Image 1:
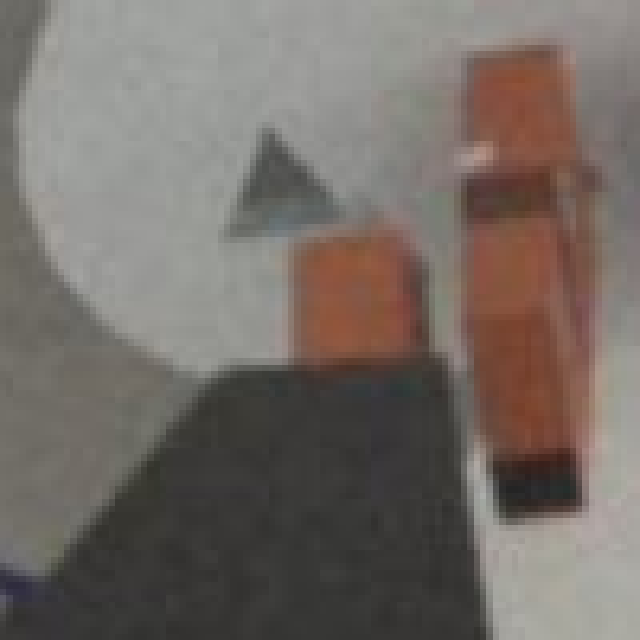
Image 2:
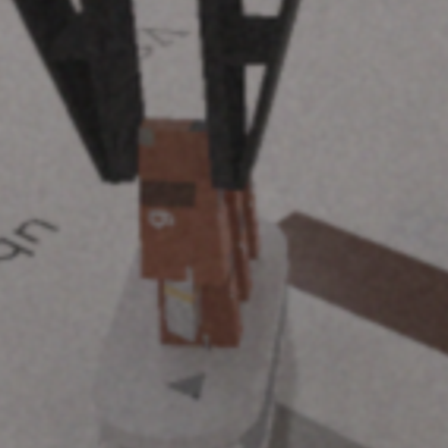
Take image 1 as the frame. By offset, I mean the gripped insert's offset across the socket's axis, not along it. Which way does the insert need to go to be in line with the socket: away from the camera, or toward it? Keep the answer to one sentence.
It needs to go away from the camera.
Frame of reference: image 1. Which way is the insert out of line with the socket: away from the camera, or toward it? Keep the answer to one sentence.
It is out of line toward the camera.
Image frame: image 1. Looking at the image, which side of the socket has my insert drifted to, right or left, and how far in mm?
Right, 5 mm
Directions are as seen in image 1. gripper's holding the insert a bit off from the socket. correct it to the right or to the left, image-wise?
to the left
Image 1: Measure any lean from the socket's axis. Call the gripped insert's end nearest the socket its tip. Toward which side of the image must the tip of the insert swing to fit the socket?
Right
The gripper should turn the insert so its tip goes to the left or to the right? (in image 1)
So the tip goes to the right.
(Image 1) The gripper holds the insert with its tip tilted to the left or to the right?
The tip is tilted to the left.
